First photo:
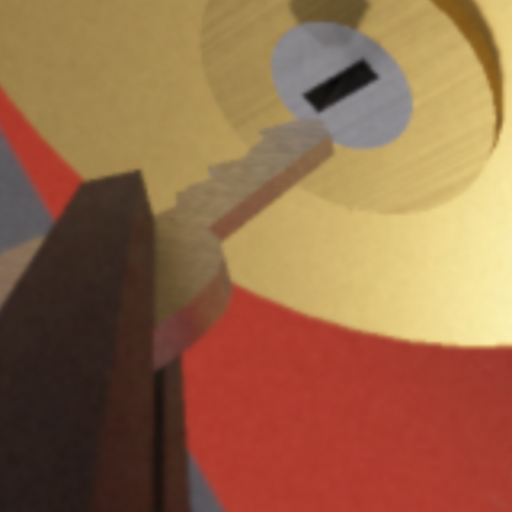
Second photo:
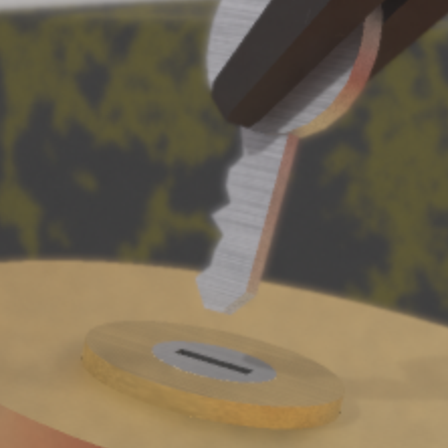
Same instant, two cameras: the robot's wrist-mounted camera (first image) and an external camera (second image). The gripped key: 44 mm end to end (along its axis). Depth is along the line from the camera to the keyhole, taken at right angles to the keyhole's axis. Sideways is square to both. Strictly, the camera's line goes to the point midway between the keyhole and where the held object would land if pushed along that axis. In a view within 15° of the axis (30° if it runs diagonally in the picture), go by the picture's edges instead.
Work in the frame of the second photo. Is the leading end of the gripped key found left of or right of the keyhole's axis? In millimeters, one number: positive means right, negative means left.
-0.7
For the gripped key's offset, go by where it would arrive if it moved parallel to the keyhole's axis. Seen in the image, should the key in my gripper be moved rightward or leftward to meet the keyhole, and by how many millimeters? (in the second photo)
Rightward, 0.7 mm
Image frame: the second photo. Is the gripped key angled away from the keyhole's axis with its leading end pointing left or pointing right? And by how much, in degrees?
4° left
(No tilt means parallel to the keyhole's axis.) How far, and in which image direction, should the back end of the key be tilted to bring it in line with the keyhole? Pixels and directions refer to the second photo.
4° to the left
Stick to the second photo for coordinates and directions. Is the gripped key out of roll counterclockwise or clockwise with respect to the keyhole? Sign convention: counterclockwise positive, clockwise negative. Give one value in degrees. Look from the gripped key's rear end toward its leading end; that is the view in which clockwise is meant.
-25
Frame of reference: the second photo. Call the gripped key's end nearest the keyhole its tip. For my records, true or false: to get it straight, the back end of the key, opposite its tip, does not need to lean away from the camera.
True
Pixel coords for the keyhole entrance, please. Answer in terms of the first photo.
(340, 86)
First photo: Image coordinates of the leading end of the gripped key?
(312, 128)
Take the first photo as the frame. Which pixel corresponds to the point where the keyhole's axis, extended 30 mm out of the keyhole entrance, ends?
(194, 302)
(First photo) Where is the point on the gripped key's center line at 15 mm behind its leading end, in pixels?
(216, 200)
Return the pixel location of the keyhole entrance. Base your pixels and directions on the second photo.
(213, 361)
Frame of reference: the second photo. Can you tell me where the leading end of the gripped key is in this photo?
(217, 311)
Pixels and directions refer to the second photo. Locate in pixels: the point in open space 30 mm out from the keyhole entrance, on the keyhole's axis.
(263, 111)
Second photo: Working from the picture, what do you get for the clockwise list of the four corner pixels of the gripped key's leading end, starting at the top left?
(204, 307), (215, 310), (231, 315), (219, 312)
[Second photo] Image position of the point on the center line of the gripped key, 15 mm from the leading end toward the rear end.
(251, 186)
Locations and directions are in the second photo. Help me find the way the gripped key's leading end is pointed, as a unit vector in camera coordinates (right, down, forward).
[-0.26, 0.96, 0.00]
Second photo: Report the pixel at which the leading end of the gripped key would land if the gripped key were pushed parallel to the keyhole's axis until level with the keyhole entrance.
(208, 360)
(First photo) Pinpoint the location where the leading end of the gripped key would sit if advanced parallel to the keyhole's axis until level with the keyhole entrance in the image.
(338, 90)
